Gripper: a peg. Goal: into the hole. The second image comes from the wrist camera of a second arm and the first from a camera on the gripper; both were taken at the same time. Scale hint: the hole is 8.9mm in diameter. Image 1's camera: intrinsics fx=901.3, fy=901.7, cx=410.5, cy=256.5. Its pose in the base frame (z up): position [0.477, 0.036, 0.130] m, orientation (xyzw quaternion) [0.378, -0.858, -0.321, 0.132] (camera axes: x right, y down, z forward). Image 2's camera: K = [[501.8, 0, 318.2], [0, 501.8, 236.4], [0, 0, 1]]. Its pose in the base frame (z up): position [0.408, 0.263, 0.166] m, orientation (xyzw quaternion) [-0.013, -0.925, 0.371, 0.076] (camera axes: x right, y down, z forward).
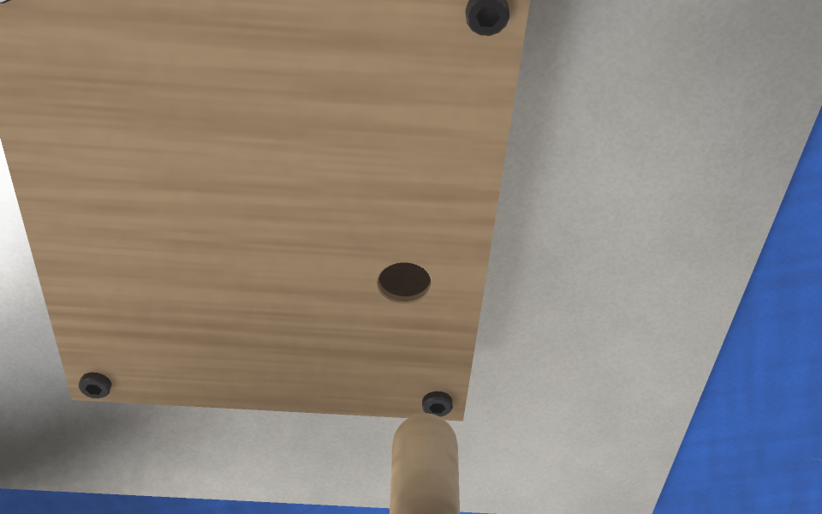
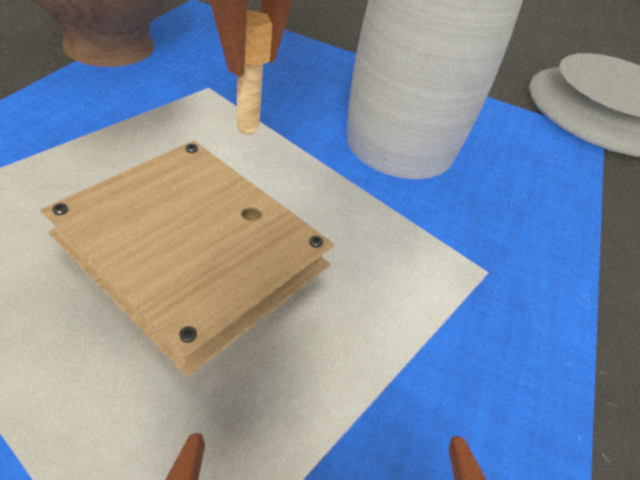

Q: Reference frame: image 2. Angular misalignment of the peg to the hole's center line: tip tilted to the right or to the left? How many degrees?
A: 0.0°

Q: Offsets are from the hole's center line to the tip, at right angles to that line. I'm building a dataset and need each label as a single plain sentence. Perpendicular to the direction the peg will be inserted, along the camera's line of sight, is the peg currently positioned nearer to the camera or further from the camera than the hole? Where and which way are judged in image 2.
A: It is positioned further from the camera.

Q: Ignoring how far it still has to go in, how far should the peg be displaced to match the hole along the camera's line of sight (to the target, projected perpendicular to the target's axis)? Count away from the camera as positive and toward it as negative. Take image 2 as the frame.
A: -7.4 mm

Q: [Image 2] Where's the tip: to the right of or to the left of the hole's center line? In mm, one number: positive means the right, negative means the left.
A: -2.9
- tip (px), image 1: (425, 421)
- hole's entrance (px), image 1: (404, 283)
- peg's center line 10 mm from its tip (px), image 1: (424, 483)
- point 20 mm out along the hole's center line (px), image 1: (401, 371)
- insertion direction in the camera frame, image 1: [0.02, -0.65, 0.76]
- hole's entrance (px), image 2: (251, 213)
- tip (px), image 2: (247, 133)
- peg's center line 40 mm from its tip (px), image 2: (251, 30)
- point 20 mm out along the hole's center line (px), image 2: (253, 176)
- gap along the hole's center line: 35.3 mm
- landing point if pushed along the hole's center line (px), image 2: (245, 201)
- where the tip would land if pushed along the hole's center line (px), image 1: (425, 251)

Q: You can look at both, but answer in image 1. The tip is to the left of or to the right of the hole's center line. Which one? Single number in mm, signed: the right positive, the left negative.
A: 3.4

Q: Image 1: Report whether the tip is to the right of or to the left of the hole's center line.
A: right
